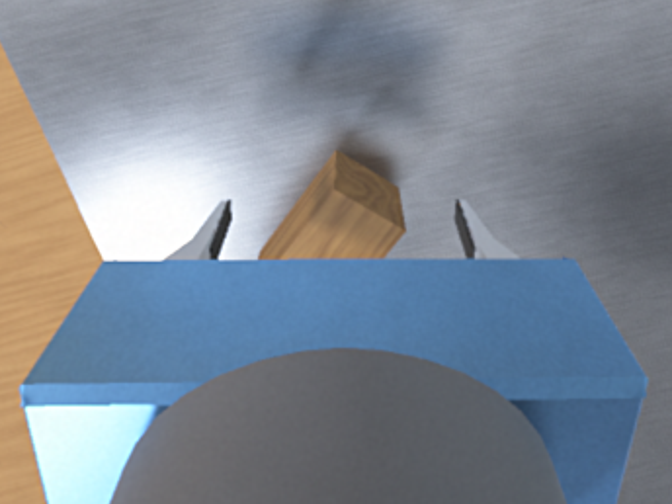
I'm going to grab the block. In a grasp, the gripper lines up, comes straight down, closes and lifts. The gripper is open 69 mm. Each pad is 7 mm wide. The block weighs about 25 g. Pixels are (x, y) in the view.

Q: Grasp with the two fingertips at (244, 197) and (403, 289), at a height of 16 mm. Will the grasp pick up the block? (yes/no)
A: yes
